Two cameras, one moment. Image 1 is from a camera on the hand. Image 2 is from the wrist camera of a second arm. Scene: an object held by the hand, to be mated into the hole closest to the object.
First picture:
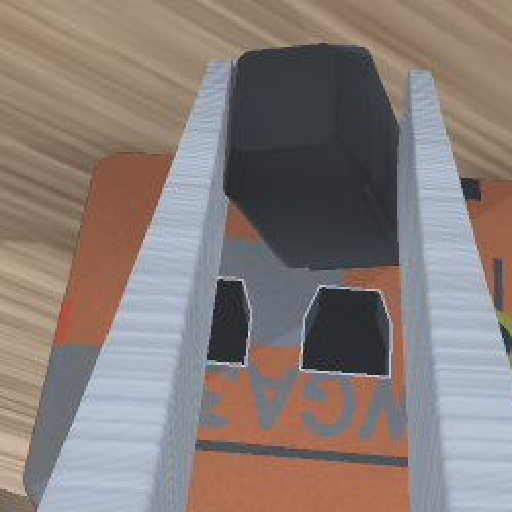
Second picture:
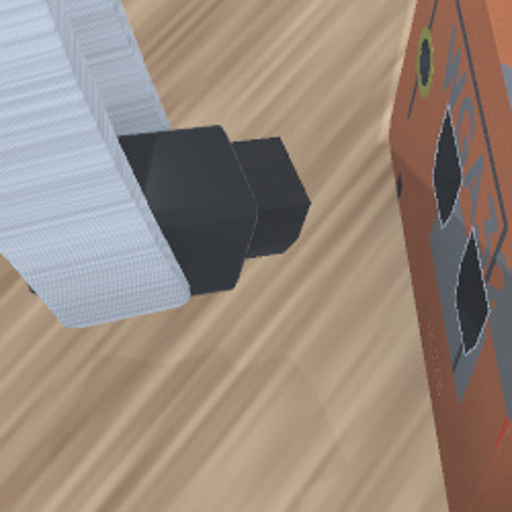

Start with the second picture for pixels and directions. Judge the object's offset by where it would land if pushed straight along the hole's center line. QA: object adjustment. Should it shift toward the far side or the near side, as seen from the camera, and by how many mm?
Near side, 4.0 mm
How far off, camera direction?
4.0 mm too far from the camera.
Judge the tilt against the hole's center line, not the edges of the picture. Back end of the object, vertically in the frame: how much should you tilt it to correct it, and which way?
6°, up
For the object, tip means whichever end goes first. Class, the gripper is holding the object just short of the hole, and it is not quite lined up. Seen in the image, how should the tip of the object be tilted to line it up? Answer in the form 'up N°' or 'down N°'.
down 6°
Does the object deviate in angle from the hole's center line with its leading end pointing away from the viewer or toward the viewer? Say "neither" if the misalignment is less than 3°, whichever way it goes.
Away
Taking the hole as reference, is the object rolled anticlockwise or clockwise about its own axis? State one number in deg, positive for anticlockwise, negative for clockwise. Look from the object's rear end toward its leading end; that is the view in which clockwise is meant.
2
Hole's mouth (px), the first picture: (347, 329)
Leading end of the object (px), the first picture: (356, 223)
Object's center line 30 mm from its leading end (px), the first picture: (300, 125)
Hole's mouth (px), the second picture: (446, 172)
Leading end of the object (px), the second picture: (285, 200)
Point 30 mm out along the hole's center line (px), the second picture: (229, 175)
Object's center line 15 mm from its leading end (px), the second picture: (184, 213)
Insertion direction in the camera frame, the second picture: [0.99, -0.02, 0.10]
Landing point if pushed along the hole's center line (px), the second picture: (439, 198)
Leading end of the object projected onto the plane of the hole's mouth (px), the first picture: (348, 296)
